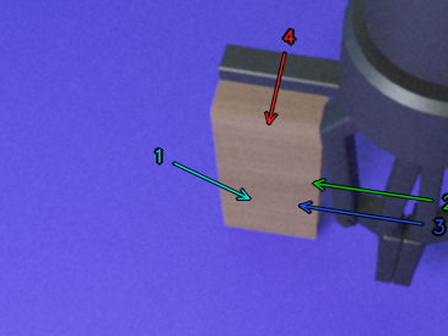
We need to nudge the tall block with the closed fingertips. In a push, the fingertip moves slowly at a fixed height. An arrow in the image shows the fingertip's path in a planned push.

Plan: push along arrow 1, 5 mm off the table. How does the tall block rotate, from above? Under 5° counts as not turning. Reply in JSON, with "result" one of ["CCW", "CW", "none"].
{"result": "none"}

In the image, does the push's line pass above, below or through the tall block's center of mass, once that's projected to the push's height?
Through it

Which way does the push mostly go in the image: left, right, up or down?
right

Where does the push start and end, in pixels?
From [174, 163] to [248, 198]
